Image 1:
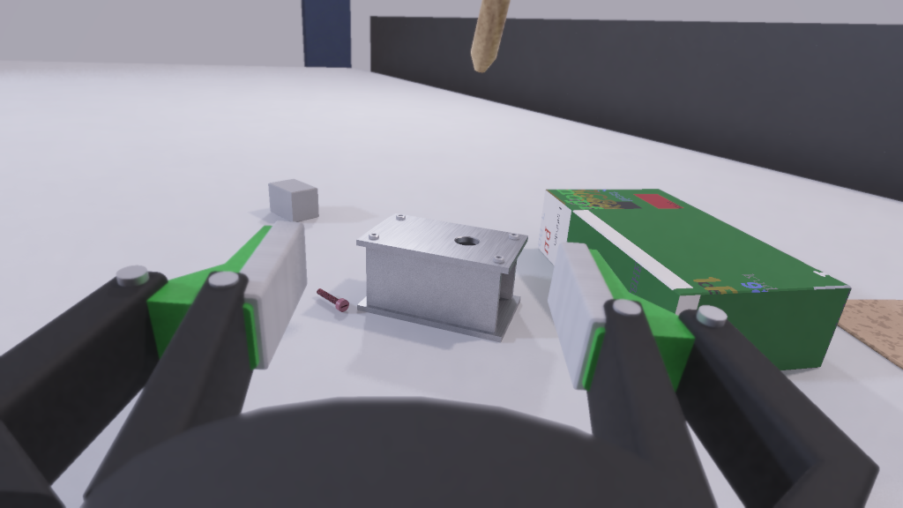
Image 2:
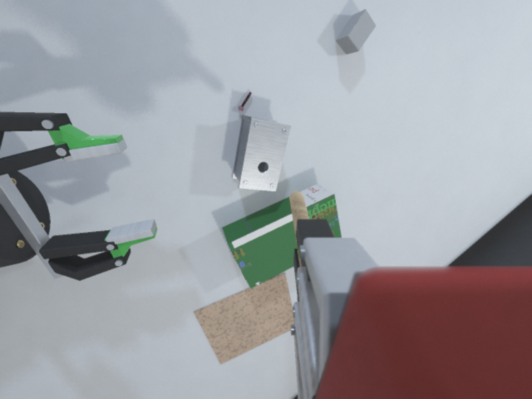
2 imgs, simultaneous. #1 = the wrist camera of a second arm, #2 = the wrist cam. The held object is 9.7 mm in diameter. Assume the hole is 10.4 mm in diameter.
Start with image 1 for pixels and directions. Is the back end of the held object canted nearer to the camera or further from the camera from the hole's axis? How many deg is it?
20.1 degrees nearer

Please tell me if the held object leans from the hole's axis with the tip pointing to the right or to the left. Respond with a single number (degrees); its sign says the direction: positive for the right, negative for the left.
-8.7

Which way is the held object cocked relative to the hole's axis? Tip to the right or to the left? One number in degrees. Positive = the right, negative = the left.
-8.7
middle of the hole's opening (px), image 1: x=467, y=240
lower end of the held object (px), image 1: x=480, y=69
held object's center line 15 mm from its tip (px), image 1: x=489, y=30
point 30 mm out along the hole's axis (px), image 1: x=472, y=172
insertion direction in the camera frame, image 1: [-0.06, 0.92, 0.39]
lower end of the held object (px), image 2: x=295, y=193
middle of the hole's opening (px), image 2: x=263, y=167
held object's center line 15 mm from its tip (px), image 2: x=298, y=205
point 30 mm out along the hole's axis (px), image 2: x=274, y=176
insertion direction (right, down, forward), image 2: [-0.34, -0.38, 0.86]
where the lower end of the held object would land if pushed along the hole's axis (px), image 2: x=263, y=167
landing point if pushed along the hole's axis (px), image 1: x=467, y=240
